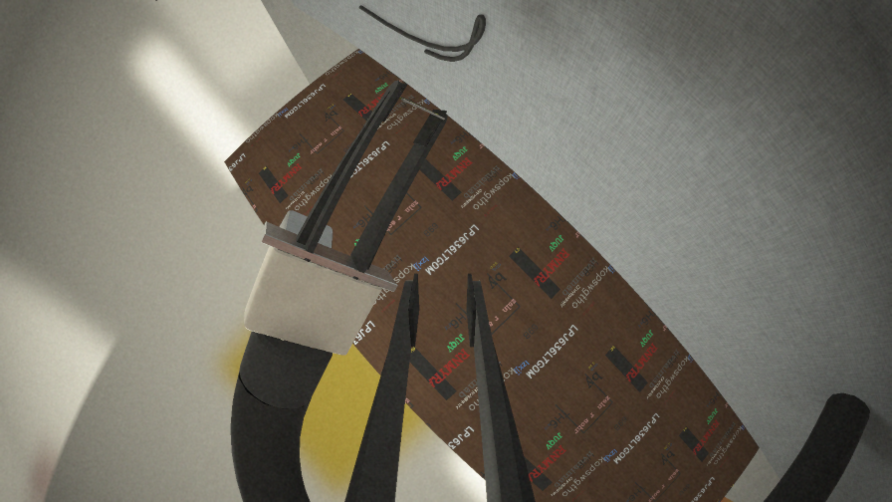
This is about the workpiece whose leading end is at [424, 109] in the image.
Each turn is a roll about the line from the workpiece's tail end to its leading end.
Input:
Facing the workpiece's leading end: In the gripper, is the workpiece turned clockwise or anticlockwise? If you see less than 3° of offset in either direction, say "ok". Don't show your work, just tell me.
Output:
Anticlockwise

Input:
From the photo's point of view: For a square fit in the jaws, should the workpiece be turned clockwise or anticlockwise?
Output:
Clockwise

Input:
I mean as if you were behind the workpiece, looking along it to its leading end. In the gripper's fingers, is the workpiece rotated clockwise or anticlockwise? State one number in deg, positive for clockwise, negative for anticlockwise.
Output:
8

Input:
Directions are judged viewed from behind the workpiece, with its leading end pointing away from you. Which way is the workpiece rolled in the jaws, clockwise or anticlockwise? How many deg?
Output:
Clockwise, 8°
